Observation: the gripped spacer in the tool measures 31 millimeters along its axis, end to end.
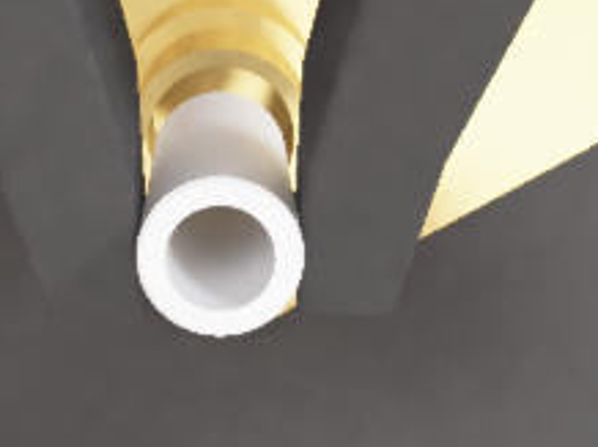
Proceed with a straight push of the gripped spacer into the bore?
Yes. It's lined up and straight, so guide it straight in.
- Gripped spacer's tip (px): (219, 156)
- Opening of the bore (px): (221, 139)
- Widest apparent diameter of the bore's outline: 147 px
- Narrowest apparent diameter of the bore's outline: 143 px
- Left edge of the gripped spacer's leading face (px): (154, 157)
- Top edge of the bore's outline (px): (221, 66)
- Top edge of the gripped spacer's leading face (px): (219, 92)
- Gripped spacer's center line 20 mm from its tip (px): (220, 217)
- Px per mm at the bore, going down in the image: 10.4
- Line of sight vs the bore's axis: 13°
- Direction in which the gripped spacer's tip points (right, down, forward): [-0.01, -0.31, 0.95]

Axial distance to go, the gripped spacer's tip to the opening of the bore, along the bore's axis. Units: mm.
Can't tell exactly from nearly end-on: roughly 0 to 9 mm. A side view would help.
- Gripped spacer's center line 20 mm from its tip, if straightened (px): (219, 217)
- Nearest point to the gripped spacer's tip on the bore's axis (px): (221, 156)
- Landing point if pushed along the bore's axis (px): (219, 140)
